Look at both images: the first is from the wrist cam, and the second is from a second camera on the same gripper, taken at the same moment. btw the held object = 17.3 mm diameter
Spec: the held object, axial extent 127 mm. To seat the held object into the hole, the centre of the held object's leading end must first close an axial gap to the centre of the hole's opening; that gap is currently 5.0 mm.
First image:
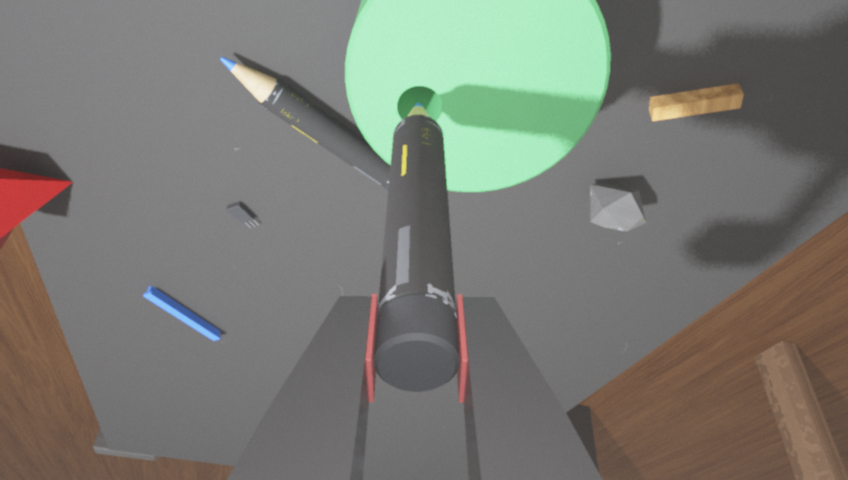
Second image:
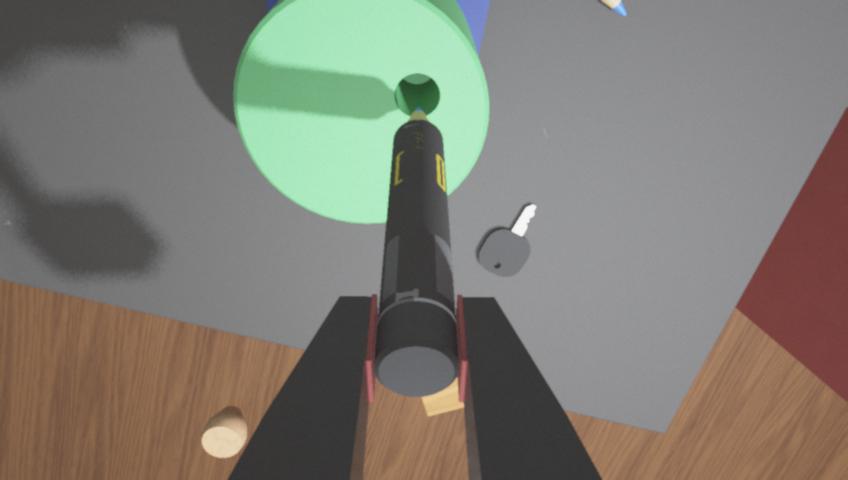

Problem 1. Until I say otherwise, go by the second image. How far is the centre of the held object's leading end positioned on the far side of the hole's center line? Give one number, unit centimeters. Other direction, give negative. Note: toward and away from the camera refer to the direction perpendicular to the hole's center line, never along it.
0.34

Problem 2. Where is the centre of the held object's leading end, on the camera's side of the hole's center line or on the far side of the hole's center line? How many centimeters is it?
0.34 cm to the far side

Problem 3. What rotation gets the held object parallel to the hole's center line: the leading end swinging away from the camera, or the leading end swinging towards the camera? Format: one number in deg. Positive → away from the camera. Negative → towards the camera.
2

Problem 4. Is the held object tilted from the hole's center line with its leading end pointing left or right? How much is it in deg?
1 degree right
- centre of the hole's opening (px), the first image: (419,107)
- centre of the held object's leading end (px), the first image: (418,104)
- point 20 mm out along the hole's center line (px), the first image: (418,132)
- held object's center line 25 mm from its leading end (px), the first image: (418,134)
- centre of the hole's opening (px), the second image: (417,95)
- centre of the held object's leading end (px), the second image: (418,109)
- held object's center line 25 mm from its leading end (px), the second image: (418,139)
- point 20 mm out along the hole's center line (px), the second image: (417,116)
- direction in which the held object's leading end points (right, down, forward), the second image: [0.00, -0.60, 0.80]
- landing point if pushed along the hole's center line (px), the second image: (418,104)
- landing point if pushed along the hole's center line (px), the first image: (418,99)

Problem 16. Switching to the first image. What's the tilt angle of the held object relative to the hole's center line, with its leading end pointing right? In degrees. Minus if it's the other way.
-1
